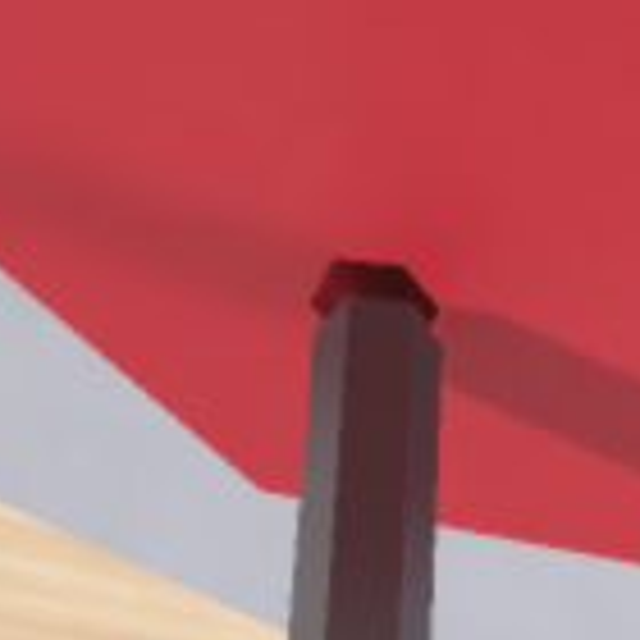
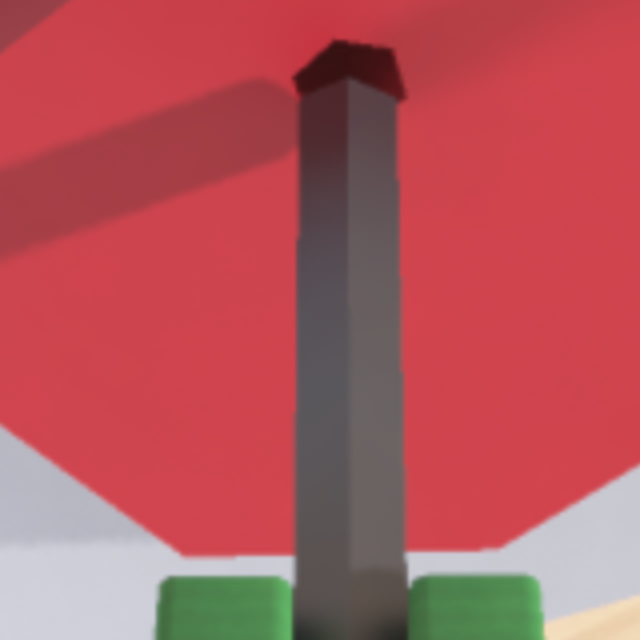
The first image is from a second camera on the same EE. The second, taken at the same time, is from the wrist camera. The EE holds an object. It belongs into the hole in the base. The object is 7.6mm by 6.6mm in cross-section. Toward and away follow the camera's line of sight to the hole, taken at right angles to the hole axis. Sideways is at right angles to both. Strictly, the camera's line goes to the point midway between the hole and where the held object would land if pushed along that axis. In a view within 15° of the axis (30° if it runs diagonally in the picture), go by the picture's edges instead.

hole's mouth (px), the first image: [378, 310]
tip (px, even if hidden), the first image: [378, 336]
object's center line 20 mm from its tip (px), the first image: [363, 584]
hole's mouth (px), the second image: [349, 88]
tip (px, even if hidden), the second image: [348, 114]
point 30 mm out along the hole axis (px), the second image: [434, 395]
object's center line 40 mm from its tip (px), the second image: [350, 614]
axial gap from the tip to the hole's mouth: 2.3 mm
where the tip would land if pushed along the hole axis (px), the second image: [342, 93]
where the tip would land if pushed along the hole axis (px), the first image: [388, 311]
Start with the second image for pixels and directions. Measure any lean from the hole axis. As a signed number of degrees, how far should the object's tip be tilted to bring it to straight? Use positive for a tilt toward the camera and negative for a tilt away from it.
-5.2°
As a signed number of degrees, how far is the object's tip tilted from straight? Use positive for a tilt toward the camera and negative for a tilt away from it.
+5.2°
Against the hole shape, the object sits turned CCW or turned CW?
CW
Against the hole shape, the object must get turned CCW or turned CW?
CCW
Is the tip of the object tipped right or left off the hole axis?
right
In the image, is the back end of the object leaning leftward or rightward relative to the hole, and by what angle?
Leftward, 10.9°
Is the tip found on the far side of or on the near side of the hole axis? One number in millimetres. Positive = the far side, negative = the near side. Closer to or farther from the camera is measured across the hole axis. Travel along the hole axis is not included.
0.3
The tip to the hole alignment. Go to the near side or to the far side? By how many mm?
near side, 0.3 mm
